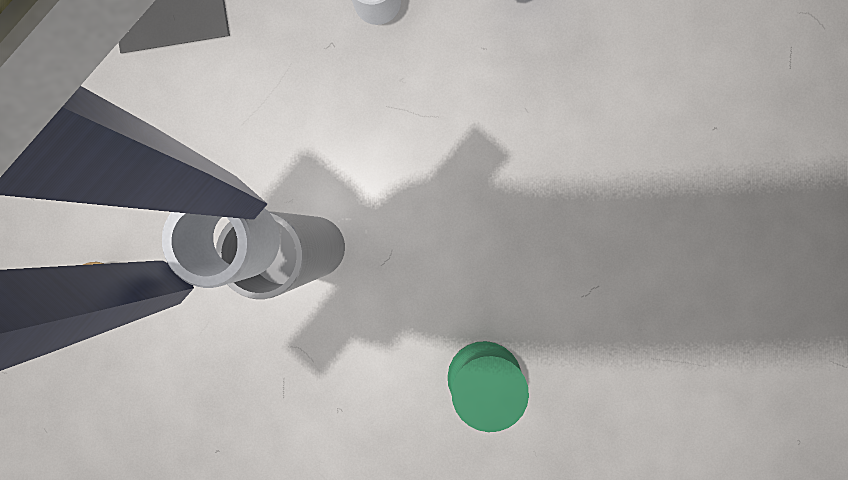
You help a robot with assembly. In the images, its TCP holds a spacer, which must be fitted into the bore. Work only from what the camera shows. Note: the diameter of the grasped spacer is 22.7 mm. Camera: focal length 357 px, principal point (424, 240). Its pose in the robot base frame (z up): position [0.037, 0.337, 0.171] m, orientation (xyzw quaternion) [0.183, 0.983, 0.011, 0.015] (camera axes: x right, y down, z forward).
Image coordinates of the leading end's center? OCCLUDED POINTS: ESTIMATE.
(241, 238)

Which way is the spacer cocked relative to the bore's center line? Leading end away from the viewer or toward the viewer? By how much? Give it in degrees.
toward, 2 degrees

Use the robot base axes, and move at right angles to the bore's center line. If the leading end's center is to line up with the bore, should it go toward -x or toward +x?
+x

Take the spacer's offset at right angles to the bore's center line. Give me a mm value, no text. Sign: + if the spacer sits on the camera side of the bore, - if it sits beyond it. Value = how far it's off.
2.7

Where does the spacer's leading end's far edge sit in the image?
(203, 242)

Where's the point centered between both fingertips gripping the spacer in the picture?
(210, 240)

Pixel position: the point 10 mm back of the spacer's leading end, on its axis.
(219, 240)

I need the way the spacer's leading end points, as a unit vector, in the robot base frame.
[-0.04, -0.02, -1.00]

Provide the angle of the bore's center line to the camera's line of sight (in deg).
27 degrees

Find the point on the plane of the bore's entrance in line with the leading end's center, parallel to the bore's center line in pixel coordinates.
(265, 237)

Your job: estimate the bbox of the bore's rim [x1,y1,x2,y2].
[221, 217, 296, 292]

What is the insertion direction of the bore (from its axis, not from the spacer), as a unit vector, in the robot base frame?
[0.00, 0.00, -1.00]

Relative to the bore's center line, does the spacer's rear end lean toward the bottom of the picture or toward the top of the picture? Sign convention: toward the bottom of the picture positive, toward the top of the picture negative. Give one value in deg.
2

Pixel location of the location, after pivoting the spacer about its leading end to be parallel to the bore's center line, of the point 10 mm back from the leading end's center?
(220, 239)

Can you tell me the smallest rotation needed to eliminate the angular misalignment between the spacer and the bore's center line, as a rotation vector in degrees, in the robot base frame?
[1, -2, 0]

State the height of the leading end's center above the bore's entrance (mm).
14.5 mm

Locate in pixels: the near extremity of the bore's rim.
(296, 251)

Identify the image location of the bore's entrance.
(258, 255)
